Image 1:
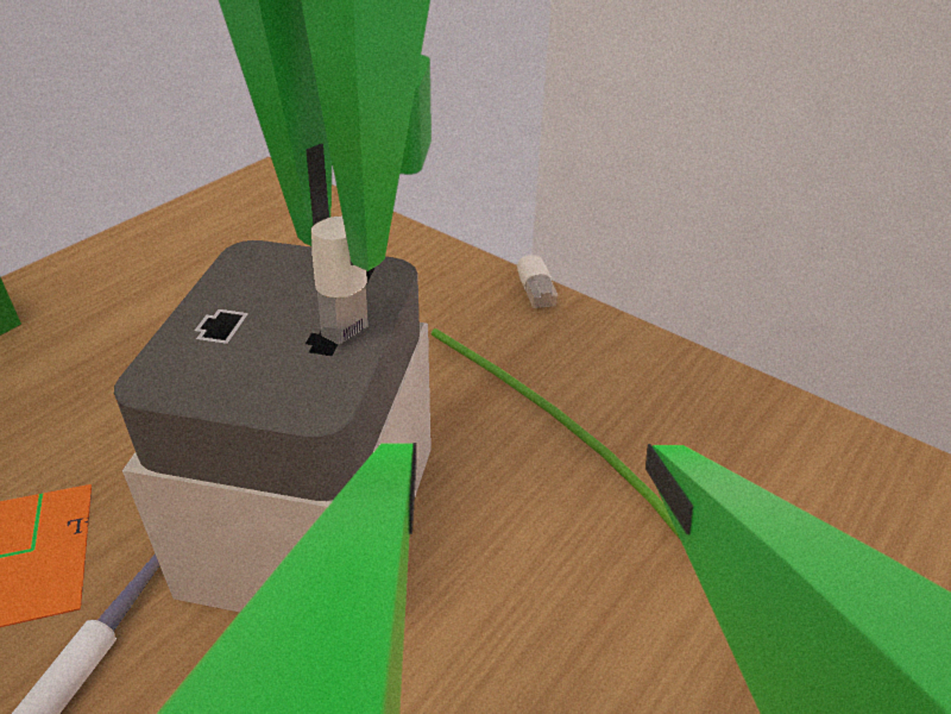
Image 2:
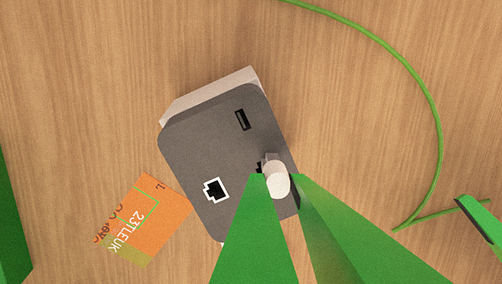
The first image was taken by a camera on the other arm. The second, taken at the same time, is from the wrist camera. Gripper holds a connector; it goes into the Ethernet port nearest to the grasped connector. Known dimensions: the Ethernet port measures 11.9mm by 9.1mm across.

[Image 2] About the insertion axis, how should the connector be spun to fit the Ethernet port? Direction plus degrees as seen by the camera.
CCW 25°
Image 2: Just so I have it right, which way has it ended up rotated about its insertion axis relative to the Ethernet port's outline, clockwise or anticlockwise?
Clockwise
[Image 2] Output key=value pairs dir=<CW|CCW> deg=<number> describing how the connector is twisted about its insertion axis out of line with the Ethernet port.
dir=CW deg=25
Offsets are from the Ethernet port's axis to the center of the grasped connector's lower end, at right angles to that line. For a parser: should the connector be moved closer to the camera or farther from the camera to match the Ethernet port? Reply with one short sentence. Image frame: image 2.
It should be moved farther from the camera.
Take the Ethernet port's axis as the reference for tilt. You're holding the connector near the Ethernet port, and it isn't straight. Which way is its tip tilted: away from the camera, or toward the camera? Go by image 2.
away
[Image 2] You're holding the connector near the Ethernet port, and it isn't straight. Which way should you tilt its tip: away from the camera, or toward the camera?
toward
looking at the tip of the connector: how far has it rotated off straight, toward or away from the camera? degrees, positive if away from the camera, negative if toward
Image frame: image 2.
+4°
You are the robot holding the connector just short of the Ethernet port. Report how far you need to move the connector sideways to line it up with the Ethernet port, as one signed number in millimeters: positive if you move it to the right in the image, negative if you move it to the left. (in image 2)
-3.8 mm
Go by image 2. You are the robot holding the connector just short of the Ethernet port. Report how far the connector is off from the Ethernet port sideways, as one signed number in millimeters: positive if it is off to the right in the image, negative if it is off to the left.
+3.8 mm
